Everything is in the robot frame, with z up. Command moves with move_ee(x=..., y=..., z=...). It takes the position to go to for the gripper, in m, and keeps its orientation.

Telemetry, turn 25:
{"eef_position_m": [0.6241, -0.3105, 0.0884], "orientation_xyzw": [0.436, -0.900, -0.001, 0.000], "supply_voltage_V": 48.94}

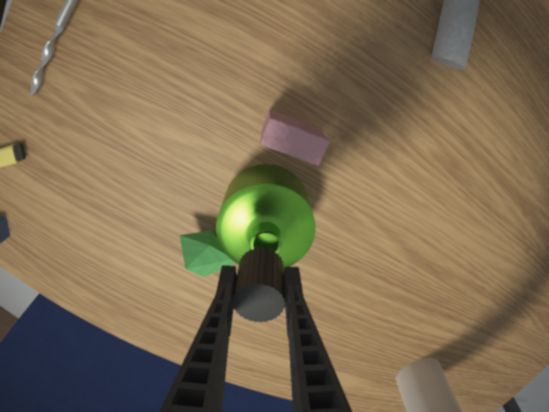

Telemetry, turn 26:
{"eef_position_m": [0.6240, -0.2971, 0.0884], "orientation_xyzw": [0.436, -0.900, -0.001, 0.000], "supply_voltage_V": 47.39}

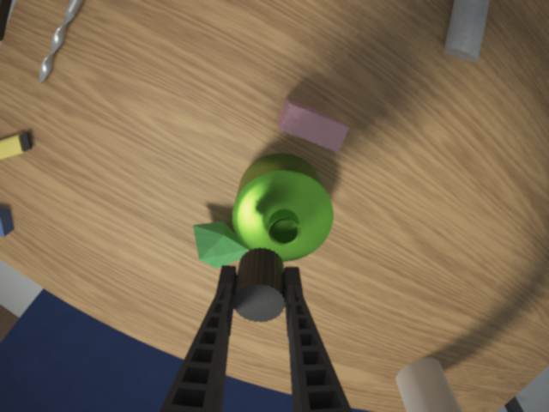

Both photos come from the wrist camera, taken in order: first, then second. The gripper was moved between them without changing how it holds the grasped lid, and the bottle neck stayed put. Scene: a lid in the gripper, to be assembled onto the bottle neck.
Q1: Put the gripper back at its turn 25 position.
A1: move_ee(x=0.6241, y=-0.3105, z=0.0884)
